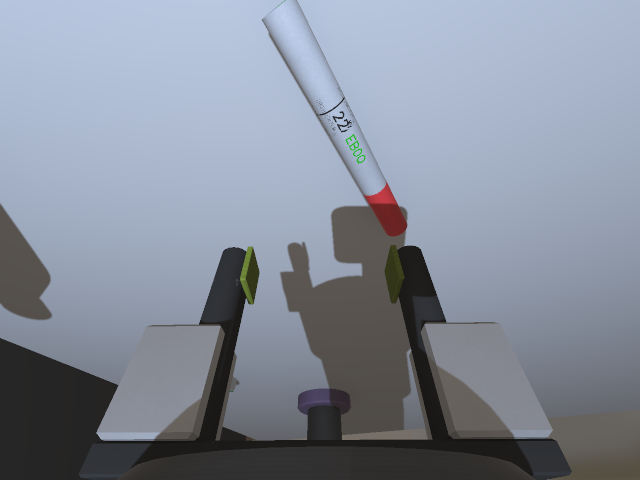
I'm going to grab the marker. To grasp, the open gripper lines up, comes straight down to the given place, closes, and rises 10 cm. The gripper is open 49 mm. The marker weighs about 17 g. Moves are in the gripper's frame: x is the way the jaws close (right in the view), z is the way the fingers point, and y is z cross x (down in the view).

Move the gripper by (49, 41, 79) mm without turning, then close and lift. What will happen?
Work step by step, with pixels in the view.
Open fingertips: (357, 210) and (430, 209)
Their height above the table: 6 mm
Way in: clear.
The fingers overlap it by 10 mm from their tips.
Width at the pads: 27 mm
Once gripped, the pads press on it head-on.
Weight: about 17 g
Center of mass: (353, 147), 54 mm horizontally from the middle of where it's gripped
The pads can hold that.
Answer: It's held firmly, and lifts cleanly.

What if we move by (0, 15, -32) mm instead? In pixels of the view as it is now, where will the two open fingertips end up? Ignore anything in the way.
(249, 361) and (396, 360)

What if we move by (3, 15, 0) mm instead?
(269, 283) and (388, 282)

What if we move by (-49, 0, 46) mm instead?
(172, 190) and (271, 189)

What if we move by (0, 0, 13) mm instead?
(261, 234) and (381, 233)

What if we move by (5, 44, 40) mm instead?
(289, 258) and (372, 257)

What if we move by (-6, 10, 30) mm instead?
(258, 225) and (360, 224)

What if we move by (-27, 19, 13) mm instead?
(208, 266) and (316, 265)

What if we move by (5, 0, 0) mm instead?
(271, 259) and (401, 258)
